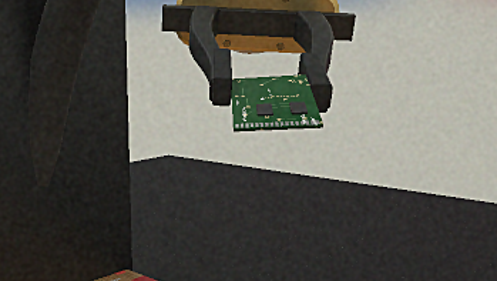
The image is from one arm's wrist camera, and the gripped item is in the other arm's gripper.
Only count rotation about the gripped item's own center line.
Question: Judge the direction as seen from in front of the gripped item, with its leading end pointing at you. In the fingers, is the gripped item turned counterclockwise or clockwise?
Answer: Counterclockwise

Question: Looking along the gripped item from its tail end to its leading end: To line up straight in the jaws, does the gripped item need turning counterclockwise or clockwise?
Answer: Counterclockwise

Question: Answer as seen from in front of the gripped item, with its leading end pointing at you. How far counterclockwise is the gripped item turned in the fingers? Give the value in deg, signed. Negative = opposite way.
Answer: +8
